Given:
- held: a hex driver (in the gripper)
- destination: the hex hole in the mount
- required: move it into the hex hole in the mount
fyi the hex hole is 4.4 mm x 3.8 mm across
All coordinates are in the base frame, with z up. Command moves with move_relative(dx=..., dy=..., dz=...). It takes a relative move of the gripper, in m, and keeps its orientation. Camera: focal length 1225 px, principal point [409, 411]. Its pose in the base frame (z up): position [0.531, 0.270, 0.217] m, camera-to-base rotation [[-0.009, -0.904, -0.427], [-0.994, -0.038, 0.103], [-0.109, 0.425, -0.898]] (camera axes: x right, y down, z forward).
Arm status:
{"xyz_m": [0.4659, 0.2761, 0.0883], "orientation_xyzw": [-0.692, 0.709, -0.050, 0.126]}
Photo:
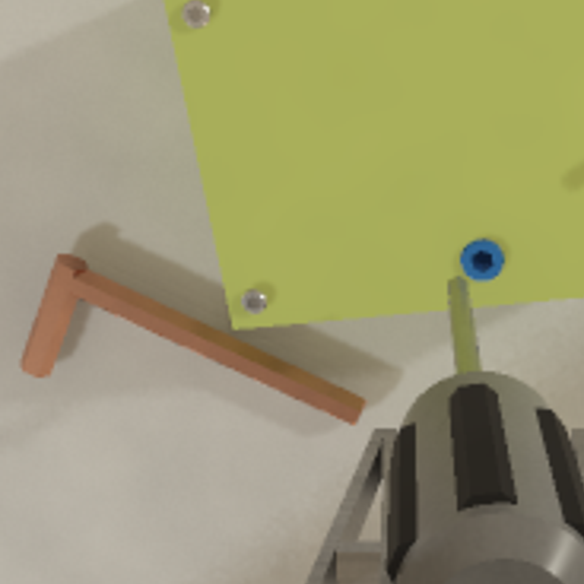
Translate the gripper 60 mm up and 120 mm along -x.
move_relative(dx=-0.1200, dy=0.0000, dz=0.0600)
